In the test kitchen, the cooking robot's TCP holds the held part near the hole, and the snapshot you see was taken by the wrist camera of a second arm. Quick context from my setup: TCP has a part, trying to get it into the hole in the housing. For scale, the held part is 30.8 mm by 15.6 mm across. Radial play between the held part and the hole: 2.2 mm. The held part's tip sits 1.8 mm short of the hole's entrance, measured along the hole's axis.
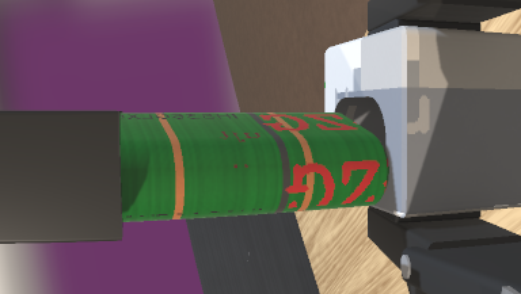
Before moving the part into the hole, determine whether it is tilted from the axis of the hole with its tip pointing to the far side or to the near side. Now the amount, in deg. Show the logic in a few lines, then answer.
If it were straight, the part would be seen about 69° from end-on
It's seen about 62° from end-on
Its tail end leans 69 - 62 = 7° to the near side, so its tip points to the far side
Answer: Far side, 7°

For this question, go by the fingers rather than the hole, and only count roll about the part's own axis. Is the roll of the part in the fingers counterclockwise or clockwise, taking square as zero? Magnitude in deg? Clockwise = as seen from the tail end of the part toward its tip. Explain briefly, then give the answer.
Across its tip, its midline runs from [353, 184] to [360, 128]
Square in the fingers, that would run from [357, 186] to [356, 127]
So it's rolled about 16° clockwise
Answer: Clockwise, 16°

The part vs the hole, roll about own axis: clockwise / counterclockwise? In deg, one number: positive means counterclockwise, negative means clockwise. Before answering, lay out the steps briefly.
Across its tip, its midline runs from [353, 184] to [360, 128]
Matched to the hole, that would run from [357, 186] to [356, 127]
So it's rolled about 16° clockwise
Answer: -16

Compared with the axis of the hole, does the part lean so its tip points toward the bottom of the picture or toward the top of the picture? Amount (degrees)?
Up, 1°

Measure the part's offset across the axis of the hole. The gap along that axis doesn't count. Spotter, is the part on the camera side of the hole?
Yes

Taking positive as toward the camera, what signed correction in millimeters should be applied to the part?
-5.4 mm

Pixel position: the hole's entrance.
[355, 139]

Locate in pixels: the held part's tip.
[357, 156]

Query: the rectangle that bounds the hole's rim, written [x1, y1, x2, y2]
[331, 96, 385, 185]

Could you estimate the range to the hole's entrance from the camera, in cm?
14.3 cm

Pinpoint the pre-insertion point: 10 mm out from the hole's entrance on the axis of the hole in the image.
[314, 140]

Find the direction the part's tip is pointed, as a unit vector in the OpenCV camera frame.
[0.87, 0.00, 0.50]

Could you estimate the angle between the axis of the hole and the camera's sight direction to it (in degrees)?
69°

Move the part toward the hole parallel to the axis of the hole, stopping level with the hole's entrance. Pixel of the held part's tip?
[364, 156]

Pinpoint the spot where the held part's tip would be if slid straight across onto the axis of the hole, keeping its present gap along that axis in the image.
[348, 140]
